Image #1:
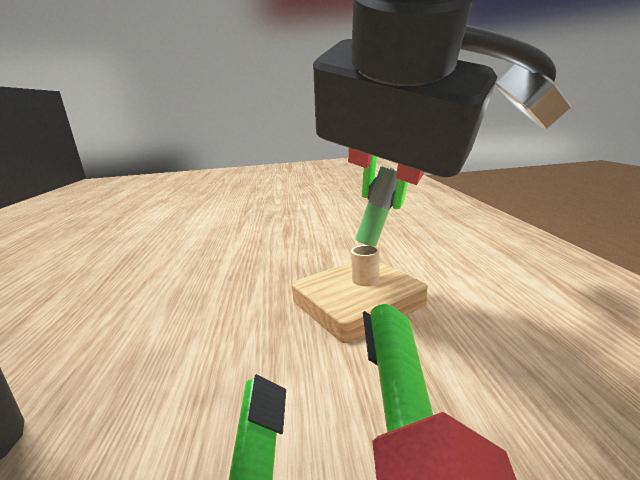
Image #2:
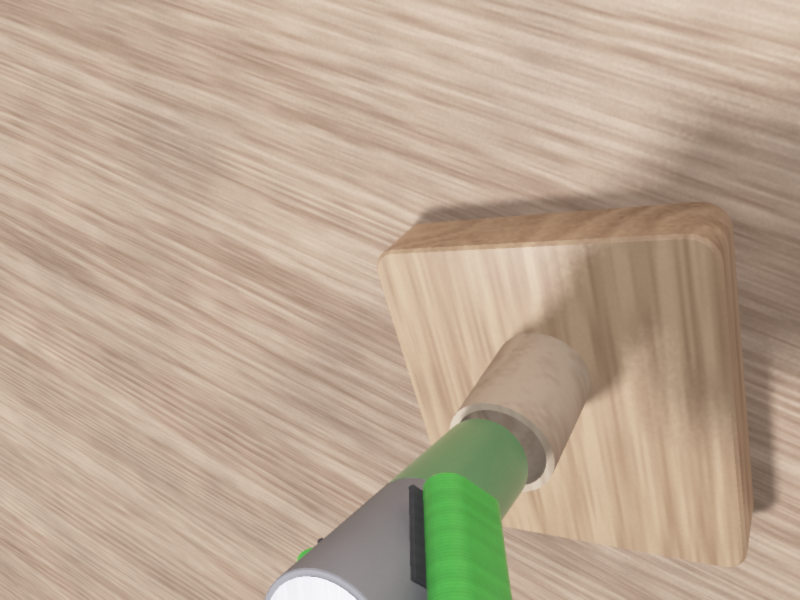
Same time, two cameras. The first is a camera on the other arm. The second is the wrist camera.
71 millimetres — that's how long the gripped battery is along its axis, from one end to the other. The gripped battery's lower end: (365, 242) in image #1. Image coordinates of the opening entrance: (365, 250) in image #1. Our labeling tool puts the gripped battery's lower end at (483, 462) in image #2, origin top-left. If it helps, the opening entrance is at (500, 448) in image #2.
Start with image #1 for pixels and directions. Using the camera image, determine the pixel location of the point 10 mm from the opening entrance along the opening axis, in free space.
(364, 240)

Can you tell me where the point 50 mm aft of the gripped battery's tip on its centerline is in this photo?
(384, 191)

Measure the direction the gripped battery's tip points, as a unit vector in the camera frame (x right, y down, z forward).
[-0.30, 0.92, 0.26]

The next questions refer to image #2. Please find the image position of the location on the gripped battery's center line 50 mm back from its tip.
(386, 570)

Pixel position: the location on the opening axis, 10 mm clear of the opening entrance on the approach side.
(484, 477)

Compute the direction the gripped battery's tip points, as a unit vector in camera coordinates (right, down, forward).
[0.43, -0.15, 0.89]

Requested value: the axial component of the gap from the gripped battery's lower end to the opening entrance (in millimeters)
7 mm

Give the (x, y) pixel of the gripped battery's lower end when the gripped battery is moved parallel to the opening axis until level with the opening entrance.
(494, 442)

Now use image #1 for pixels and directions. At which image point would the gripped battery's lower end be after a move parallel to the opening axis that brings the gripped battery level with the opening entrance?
(365, 249)

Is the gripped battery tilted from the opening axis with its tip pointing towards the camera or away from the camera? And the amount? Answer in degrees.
towards, 7°

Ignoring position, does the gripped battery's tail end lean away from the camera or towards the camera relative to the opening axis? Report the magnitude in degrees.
away, 7°

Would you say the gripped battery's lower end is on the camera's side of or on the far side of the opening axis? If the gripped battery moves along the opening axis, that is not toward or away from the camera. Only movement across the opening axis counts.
far side

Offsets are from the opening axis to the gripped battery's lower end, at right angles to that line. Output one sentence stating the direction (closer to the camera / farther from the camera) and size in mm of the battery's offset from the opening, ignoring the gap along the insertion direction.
The battery is 2 mm farther from the camera.
